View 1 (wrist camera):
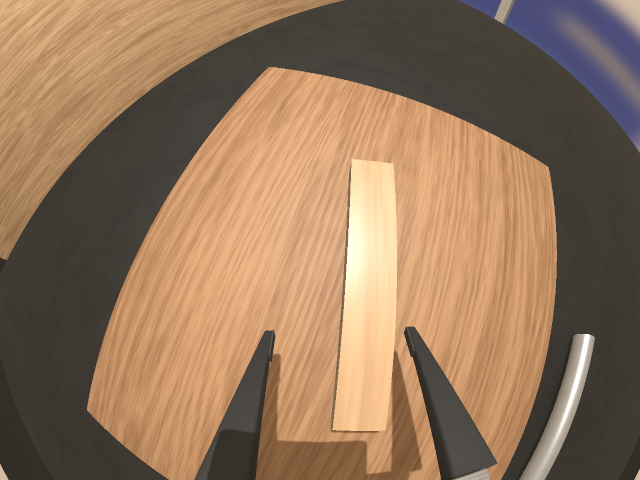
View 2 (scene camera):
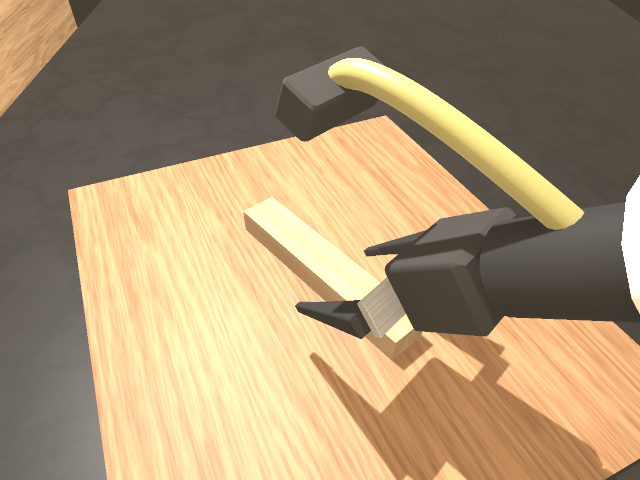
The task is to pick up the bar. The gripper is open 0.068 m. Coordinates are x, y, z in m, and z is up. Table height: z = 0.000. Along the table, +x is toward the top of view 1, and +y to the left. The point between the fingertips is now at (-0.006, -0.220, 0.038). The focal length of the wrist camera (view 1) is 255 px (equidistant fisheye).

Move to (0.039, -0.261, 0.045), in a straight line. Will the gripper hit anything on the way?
No

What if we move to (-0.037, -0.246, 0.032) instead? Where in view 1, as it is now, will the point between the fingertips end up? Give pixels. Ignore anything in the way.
(387, 385)

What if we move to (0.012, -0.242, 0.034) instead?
(379, 297)

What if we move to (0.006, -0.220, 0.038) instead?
(340, 308)

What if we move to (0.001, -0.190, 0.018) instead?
(287, 320)

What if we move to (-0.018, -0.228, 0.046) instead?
(357, 357)

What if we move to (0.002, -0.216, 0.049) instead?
(333, 315)

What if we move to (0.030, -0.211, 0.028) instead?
(322, 268)
